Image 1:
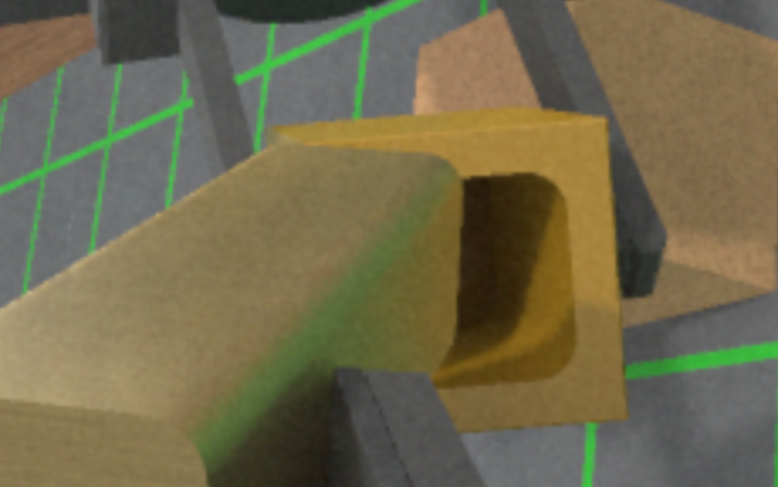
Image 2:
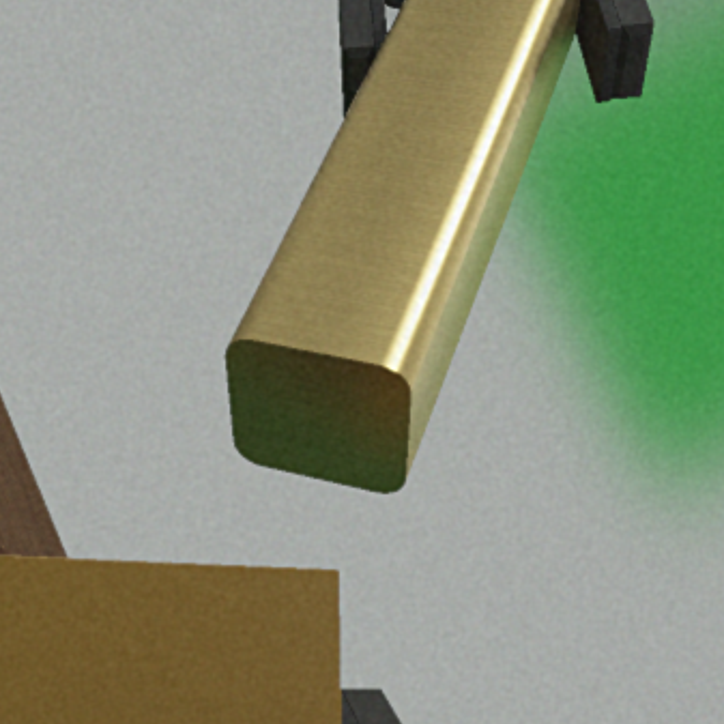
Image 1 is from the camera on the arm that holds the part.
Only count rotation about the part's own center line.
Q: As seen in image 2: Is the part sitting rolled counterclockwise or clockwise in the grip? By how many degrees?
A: Clockwise, 0.4 degrees

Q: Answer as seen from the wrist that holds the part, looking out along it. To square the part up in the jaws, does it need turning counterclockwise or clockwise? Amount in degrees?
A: Clockwise, 0.4 degrees

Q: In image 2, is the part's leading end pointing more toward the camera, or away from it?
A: Toward
